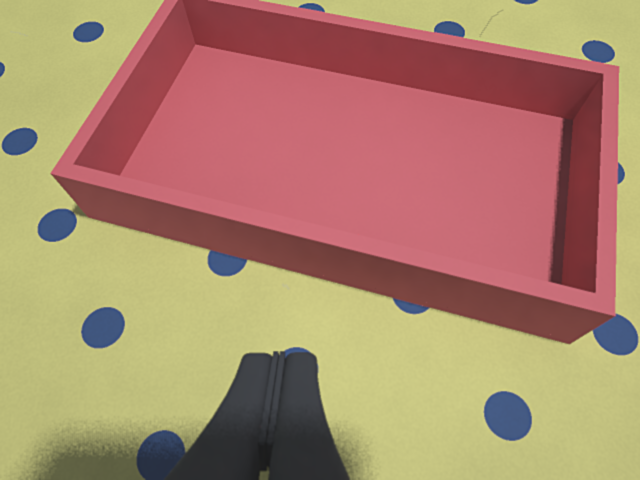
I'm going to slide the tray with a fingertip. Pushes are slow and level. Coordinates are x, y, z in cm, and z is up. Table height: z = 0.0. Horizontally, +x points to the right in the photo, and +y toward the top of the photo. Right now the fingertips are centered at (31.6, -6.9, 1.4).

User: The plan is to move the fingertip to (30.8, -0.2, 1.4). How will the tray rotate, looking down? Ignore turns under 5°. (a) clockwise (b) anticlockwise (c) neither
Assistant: a

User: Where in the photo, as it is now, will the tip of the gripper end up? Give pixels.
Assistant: (258, 119)

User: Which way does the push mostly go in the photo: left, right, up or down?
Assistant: up

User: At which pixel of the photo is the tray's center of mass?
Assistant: (348, 152)

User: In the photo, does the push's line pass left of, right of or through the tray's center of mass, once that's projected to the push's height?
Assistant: Left of it

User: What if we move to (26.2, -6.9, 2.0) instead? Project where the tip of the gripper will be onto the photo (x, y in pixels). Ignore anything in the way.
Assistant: (10, 356)

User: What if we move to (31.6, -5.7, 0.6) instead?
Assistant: (284, 318)
